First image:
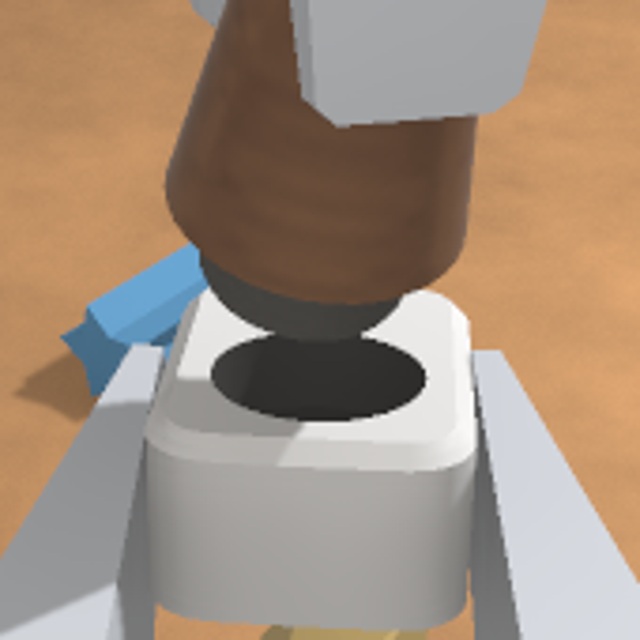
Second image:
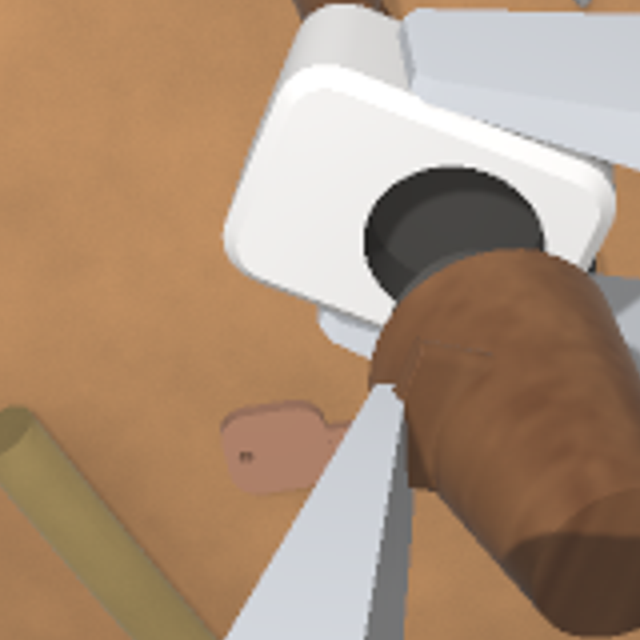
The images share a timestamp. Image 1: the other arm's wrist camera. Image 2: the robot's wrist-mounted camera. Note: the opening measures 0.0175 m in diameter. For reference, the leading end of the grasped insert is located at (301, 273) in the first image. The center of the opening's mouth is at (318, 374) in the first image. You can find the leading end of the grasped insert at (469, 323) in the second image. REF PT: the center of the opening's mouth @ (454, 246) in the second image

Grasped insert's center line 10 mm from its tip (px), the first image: (323, 172)
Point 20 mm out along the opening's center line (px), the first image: (324, 139)
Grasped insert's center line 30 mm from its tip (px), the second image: (587, 510)
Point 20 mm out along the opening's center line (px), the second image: (442, 364)
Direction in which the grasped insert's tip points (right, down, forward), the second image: [-0.37, -0.33, 0.87]
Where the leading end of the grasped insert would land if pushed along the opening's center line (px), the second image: (473, 267)
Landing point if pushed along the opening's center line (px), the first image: (298, 386)

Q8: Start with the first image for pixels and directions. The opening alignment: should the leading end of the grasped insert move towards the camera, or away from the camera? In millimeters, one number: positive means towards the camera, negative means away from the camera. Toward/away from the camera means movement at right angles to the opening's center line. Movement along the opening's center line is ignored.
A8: -2.5

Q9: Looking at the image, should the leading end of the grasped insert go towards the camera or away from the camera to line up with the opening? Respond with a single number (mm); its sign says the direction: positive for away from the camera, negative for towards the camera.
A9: 2.5

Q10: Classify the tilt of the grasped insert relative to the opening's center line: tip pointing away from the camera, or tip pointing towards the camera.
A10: Away

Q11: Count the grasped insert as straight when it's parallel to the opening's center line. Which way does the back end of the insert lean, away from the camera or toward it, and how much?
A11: Toward the camera, 19 degrees.

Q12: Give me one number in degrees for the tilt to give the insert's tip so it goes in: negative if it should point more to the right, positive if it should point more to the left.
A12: -9°

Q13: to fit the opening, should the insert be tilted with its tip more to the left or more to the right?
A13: right

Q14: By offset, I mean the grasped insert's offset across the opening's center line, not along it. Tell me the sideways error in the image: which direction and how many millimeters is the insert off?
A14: Left, 1.5 mm
